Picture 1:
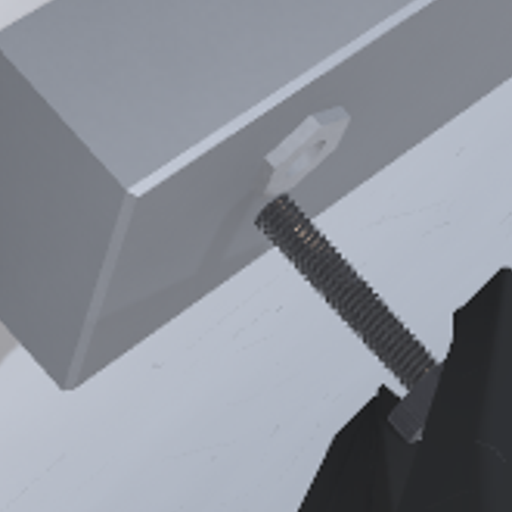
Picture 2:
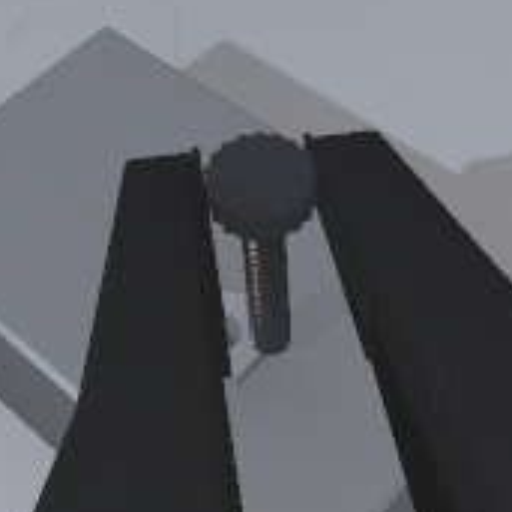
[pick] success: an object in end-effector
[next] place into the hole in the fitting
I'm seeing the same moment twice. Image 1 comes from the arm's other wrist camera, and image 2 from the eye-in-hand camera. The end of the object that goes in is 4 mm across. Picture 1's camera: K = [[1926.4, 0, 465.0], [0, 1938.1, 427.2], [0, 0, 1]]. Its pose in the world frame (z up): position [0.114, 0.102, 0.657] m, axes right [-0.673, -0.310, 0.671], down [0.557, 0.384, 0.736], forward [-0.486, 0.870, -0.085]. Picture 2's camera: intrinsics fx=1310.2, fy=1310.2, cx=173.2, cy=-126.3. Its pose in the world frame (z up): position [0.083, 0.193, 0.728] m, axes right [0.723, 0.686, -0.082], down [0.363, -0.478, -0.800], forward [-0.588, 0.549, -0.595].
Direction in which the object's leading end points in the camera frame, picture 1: [-0.67, -0.74, 0.09]
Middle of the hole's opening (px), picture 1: (306, 158)
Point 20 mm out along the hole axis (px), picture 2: (204, 196)
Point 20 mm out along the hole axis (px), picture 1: (459, 326)
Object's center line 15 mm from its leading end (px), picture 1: (385, 335)
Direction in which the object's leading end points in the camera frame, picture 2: [0.08, 0.80, 0.59]
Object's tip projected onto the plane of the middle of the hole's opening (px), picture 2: (271, 346)
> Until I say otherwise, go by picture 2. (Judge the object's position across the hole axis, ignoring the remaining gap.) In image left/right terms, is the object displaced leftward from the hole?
No
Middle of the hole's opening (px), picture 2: (218, 331)
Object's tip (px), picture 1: (270, 208)
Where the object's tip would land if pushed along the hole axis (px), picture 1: (260, 197)
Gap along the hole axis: 1.3 mm
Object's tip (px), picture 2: (270, 338)
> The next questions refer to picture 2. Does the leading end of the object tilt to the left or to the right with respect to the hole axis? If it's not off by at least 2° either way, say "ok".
ok
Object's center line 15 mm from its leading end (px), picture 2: (264, 237)
